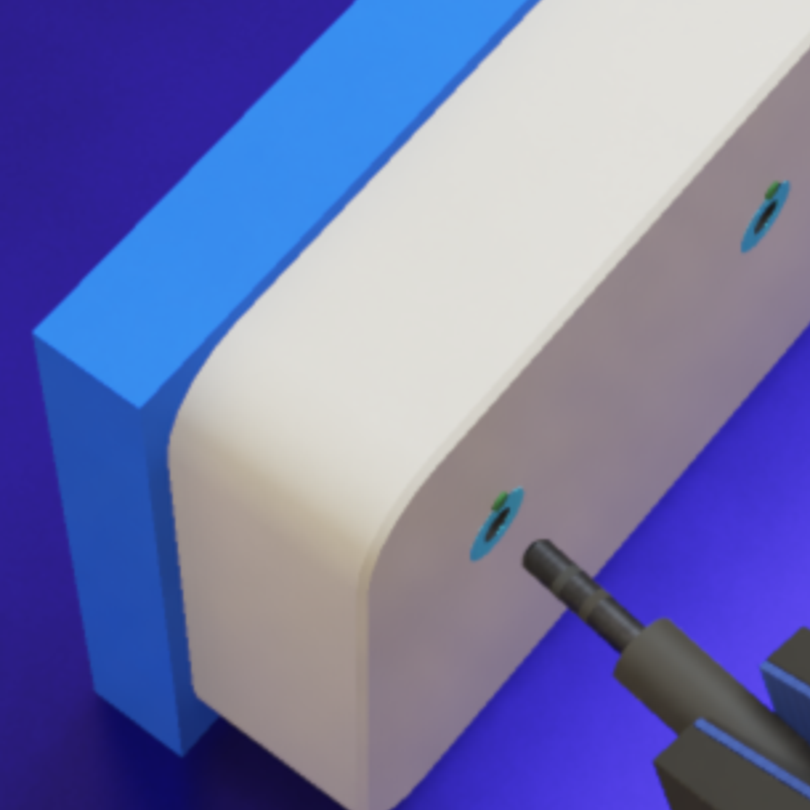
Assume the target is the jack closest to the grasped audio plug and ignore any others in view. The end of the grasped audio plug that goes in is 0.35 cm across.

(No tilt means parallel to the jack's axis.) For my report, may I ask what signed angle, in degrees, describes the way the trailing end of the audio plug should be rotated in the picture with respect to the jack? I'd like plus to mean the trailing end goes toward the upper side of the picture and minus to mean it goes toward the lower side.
+6.7°
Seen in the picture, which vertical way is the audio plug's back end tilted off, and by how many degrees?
Down, 6.7°
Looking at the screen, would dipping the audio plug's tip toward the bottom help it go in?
Yes
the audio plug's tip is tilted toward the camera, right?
no
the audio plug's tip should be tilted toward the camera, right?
yes
